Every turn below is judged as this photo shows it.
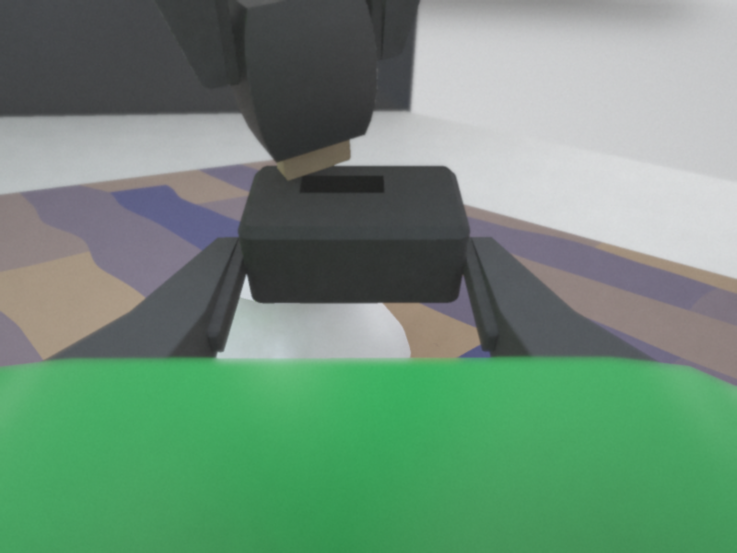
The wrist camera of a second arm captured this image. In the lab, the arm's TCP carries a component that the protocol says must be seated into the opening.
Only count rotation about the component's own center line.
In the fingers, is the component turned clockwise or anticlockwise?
anticlockwise
